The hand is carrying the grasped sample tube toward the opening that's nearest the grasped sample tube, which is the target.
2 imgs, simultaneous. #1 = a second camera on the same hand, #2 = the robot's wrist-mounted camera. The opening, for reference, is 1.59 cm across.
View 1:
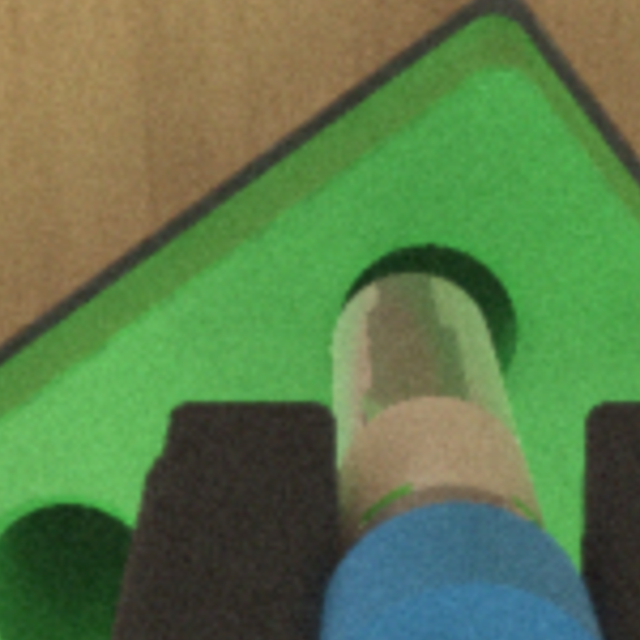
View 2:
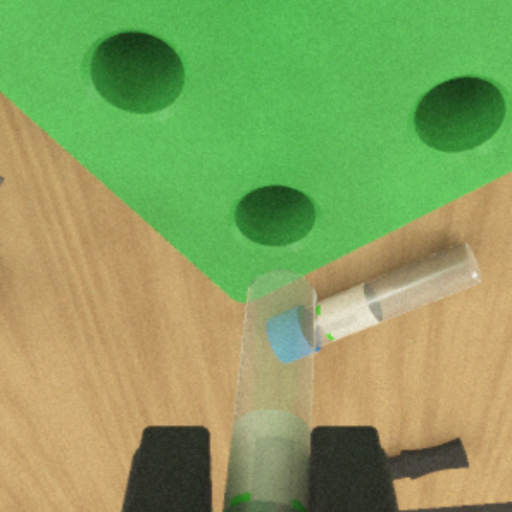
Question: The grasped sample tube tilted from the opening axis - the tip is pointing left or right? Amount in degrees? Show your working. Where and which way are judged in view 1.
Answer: Tip at (410, 346)
50 mm back along its center line: (451, 606)
If it were straight, that would be at (389, 589)
The difference has a component of 62.9 px right
At about 17.62 px/mm, that's 62.9 / 17.62 = 3.6 mm
Its rear end leans asin(3.6 / 50) = 4° that way, so its tip points left
=> left, 4°
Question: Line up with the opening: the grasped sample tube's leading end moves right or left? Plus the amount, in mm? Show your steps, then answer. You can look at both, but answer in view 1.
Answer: Tip at (410, 346), opening at (427, 336)
Gap along the axis ≈ 15.5 mm
Pushed straight in, it lands at (414, 297)
Its miss has a component of 15.3 px left
Scale that way ≈ 11.46 px/mm
Offset = 15.3 / 11.46 = 1.3 mm
=> right, 1.3 mm
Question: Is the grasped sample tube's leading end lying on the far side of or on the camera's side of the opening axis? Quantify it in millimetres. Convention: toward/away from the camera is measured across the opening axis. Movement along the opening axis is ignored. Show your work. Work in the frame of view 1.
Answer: View 1: tip at (410, 346), opening at (427, 336)
View 2: tip at (282, 291), opening at (275, 221)
Let g be the gap along the axis, d the offset away from view 1's camera, and s the offset to the right in view 1
s ≈ -1.3 mm
In view 1 it looks 0.9 mm out along the axis: 0.27 g + 0.96 d + 0.01 s = 0.9
In view 2 it looks 13.0 mm out along the axis: 0.67 g - 0.74 d - 0.07 s = 13.0
Solving: g = 15.5 mm, d = -3.4 mm
=> camera's side, 3.4 mm
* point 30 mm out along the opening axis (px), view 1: (420, 446)
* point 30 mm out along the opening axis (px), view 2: (277, 339)
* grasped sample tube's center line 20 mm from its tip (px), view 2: (275, 376)
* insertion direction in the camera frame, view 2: [0.00, -0.72, 0.69]
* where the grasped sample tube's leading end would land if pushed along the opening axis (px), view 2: (280, 234)
